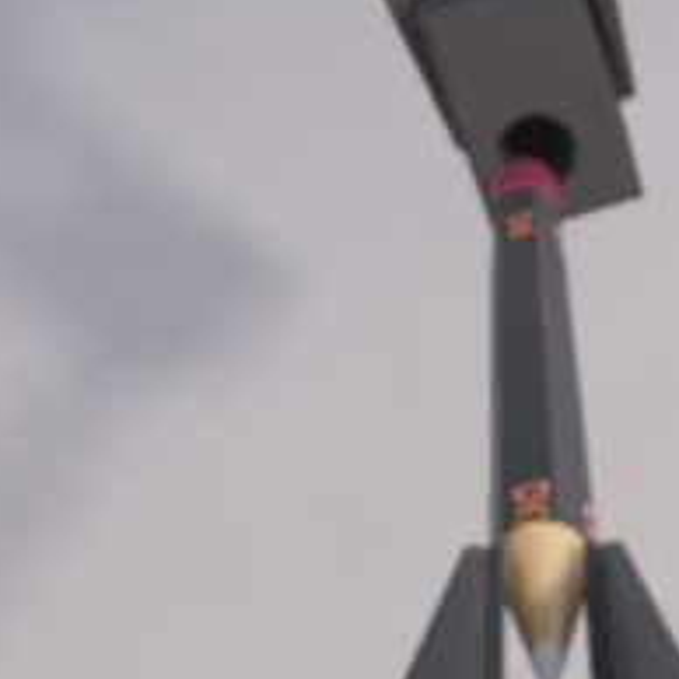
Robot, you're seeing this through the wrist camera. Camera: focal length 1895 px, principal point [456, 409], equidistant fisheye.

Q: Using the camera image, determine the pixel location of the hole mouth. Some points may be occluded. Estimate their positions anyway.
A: [536, 154]
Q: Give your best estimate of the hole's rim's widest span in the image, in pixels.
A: 78
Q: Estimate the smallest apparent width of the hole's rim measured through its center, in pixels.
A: 75
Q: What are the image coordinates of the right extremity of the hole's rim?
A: [575, 154]
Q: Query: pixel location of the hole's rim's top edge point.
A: [536, 116]
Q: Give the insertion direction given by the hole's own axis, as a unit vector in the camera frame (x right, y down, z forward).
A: [0.03, -0.38, 0.93]
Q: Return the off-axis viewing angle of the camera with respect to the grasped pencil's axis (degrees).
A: 15
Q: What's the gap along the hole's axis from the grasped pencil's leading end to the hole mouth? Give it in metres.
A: Unclear when looking along the axis: probably 0.0000 to 0.0200 m. A look from the side would help.
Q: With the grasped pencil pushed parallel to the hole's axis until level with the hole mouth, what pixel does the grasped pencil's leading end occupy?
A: [523, 173]
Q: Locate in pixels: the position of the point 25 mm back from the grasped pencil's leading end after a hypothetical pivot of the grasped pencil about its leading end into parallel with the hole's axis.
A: [524, 237]
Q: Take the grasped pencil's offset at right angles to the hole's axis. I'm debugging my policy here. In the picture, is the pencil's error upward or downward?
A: Downward
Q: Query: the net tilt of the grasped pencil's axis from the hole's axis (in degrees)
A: 0
